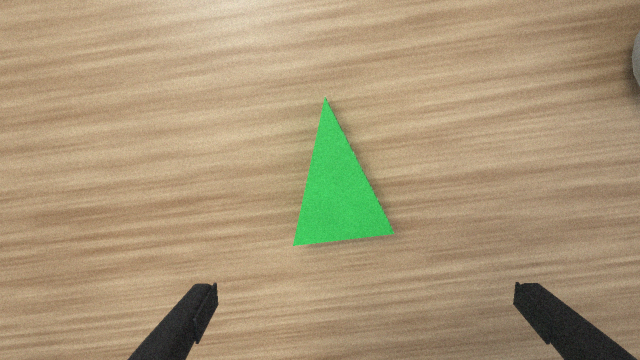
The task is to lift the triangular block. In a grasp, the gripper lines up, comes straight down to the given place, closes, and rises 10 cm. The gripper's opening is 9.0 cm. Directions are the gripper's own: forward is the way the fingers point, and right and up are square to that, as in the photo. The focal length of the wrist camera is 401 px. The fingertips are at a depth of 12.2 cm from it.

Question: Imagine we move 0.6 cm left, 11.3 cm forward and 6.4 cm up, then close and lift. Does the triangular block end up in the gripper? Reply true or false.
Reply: false

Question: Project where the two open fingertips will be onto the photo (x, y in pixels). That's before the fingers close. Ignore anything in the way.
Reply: (254, 80) and (420, 78)

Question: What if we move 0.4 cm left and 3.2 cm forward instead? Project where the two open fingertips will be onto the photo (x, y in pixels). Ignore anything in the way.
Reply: (228, 250) and (464, 249)

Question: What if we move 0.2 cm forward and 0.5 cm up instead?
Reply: (218, 275) and (512, 275)

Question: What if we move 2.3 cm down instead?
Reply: (223, 357) and (506, 358)

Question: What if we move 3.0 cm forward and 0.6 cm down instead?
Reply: (239, 267) and (475, 266)

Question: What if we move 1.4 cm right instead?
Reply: (264, 293) and (562, 292)

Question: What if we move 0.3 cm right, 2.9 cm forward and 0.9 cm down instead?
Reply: (247, 274) and (484, 274)
